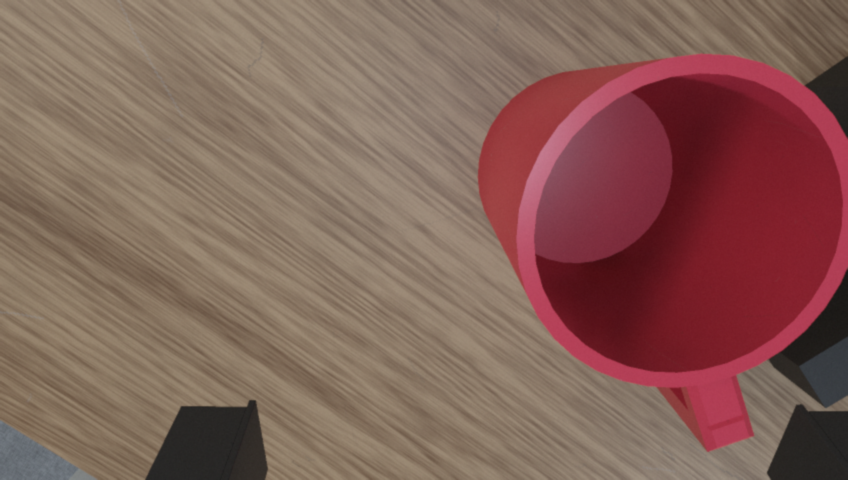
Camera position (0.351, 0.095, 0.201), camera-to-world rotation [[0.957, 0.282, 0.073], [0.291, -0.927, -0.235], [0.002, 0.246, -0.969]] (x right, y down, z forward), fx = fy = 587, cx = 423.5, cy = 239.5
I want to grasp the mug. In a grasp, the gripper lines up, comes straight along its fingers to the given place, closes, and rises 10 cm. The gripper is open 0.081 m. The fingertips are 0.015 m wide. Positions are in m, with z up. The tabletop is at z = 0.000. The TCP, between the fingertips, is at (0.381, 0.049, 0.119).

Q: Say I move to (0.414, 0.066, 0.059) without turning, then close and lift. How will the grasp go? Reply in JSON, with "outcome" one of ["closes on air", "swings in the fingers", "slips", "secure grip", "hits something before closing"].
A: {"outcome": "secure grip"}
